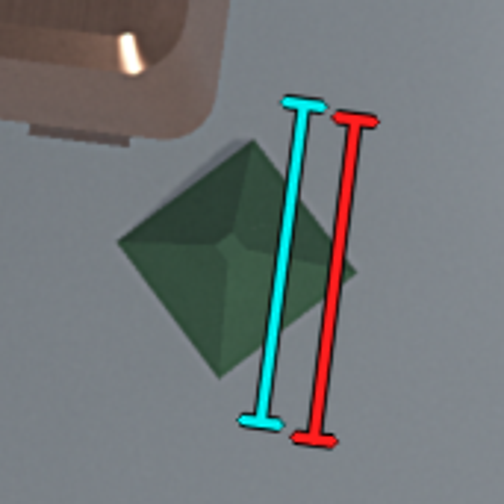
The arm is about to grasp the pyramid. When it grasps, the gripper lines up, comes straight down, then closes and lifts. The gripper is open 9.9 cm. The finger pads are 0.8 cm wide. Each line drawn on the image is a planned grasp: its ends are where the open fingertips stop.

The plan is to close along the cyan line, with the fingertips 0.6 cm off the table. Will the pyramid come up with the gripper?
No.
